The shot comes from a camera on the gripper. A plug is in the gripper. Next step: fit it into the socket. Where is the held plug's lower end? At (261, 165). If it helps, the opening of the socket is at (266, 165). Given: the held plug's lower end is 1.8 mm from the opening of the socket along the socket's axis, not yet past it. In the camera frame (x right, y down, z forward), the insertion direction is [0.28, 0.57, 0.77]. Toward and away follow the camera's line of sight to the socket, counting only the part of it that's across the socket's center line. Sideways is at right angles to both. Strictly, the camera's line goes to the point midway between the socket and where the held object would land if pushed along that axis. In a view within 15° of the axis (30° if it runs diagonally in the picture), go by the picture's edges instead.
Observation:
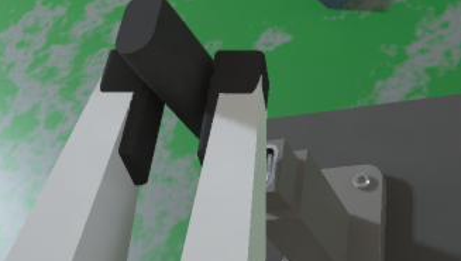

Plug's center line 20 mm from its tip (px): (214, 110)
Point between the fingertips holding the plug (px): (192, 67)
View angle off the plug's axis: 41°
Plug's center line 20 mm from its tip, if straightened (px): (218, 110)
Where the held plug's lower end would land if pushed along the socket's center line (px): (265, 170)

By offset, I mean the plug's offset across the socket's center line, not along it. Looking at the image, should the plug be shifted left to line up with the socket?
No

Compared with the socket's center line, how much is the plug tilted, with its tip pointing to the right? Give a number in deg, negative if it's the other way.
+2

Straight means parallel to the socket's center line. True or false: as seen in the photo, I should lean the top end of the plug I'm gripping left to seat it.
False

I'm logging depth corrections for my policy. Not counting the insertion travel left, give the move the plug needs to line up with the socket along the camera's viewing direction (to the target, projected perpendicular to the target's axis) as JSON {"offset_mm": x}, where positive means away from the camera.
{"offset_mm": 0.8}

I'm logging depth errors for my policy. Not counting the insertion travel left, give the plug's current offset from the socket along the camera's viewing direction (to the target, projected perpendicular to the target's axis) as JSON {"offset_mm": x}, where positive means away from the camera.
{"offset_mm": -0.8}

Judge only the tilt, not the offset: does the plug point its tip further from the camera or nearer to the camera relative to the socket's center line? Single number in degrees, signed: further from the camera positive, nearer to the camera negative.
-1

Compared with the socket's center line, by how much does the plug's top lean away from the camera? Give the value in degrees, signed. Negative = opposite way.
+1
